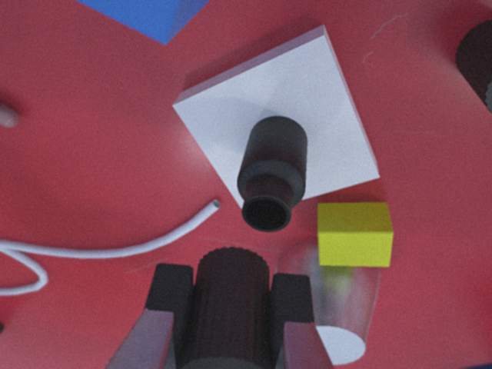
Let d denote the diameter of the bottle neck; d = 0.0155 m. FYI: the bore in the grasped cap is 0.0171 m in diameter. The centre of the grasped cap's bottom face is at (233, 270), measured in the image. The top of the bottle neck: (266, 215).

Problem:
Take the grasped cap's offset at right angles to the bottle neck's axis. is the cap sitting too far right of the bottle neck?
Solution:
no
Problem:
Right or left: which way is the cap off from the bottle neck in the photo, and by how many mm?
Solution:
Left, 6 mm
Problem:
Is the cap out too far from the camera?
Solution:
Yes
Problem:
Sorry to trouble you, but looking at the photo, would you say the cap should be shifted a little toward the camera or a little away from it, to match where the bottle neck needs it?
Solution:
toward
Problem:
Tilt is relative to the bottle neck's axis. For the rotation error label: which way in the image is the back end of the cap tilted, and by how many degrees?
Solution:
Right, 6°
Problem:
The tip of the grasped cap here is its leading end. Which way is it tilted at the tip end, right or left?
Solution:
left
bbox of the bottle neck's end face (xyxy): [241, 195, 291, 233]
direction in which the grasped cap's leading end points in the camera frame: [0.04, -0.63, 0.78]
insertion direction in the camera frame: [0.15, -0.61, 0.78]
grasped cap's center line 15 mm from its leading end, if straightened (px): (223, 316)
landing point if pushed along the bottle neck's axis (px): (241, 233)
